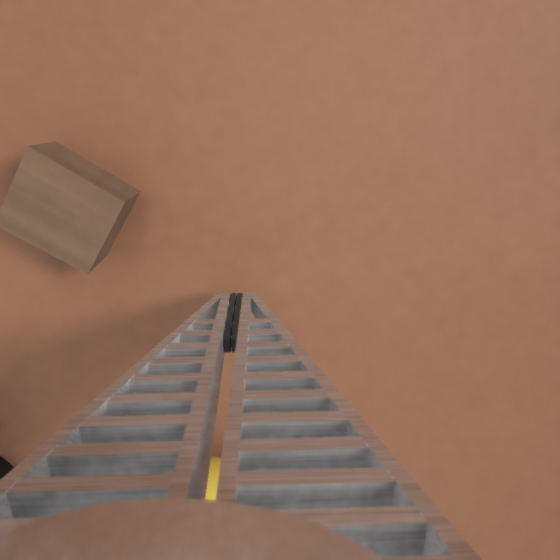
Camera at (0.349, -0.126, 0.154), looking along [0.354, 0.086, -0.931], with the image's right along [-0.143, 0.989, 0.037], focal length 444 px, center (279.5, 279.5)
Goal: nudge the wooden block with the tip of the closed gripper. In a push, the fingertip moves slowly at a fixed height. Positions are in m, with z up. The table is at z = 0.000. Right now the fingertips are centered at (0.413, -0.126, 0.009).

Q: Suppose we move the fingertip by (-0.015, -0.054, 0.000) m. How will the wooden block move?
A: It slides, and turns clockwise by about 35° (seen from above).

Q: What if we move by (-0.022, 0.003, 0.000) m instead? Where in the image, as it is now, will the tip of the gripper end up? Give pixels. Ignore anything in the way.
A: (253, 240)
